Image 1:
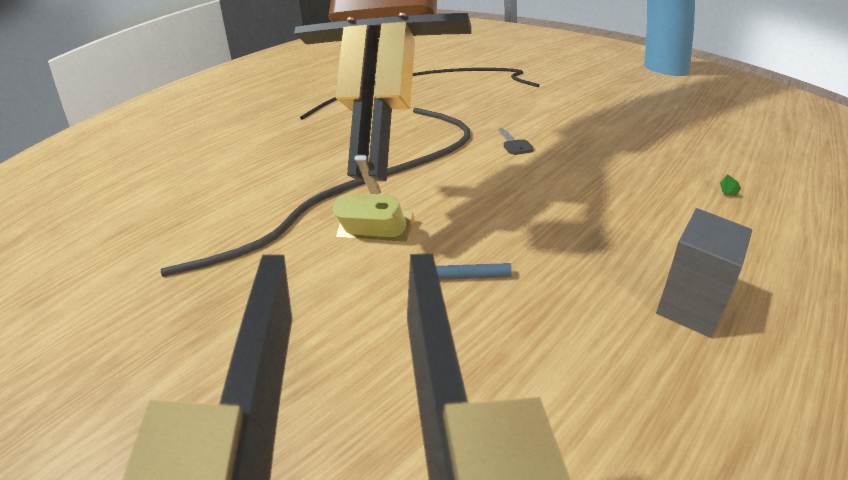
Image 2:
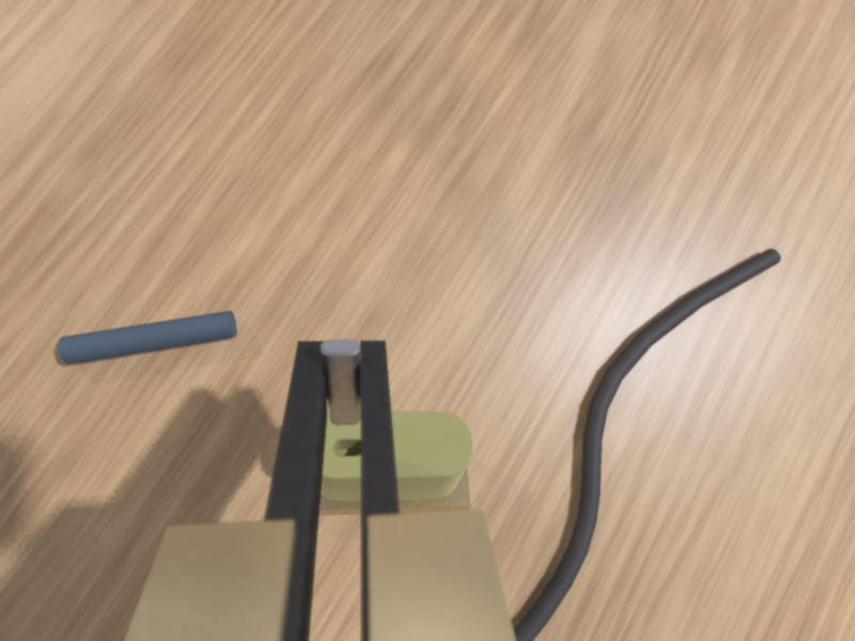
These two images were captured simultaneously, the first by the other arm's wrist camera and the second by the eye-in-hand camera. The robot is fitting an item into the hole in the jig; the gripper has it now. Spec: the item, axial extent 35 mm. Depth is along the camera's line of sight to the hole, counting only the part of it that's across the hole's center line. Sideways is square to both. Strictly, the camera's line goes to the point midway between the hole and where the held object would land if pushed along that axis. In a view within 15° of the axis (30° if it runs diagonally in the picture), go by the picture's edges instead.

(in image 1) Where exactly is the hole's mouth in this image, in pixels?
[381, 205]

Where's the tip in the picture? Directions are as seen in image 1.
[375, 192]

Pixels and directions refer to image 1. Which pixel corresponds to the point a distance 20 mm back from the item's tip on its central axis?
[367, 173]

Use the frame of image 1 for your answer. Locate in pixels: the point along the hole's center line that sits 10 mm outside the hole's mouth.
[378, 197]

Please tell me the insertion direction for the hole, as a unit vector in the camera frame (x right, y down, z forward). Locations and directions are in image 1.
[0.16, 0.47, 0.86]

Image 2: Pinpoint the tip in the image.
[345, 418]

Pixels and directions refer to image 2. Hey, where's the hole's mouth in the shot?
[348, 447]

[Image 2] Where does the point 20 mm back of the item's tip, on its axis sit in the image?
[342, 382]

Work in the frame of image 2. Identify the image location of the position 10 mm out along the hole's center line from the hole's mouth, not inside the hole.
[347, 433]

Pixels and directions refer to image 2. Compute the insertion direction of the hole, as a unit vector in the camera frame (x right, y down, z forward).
[-0.11, 0.55, 0.83]

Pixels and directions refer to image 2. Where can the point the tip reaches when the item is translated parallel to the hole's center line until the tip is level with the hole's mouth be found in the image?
[347, 443]

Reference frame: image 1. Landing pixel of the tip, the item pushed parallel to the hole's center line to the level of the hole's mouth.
[382, 206]

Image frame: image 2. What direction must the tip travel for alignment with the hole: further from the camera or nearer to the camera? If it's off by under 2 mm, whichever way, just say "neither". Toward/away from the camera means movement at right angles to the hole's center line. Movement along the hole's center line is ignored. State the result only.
neither

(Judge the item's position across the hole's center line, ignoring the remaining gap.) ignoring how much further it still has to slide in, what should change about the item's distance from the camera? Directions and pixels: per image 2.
make it closer
